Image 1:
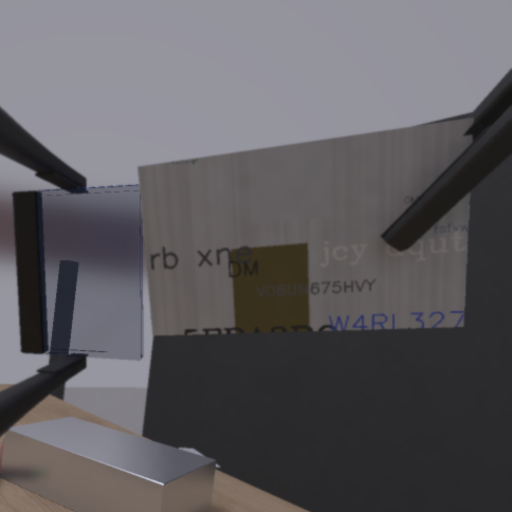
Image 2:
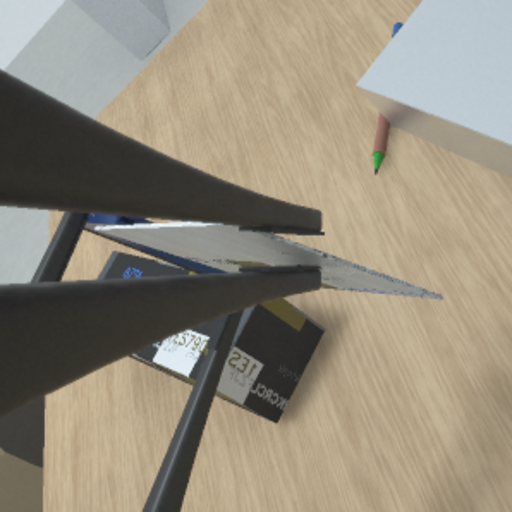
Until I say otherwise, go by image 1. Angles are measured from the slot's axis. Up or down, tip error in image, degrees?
Down 4°

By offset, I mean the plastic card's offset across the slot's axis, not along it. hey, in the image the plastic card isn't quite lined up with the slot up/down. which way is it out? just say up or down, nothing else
up

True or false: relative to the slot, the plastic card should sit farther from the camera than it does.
True

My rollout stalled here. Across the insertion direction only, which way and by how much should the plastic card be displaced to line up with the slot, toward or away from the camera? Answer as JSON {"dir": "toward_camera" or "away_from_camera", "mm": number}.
{"dir": "away_from_camera", "mm": 4.5}
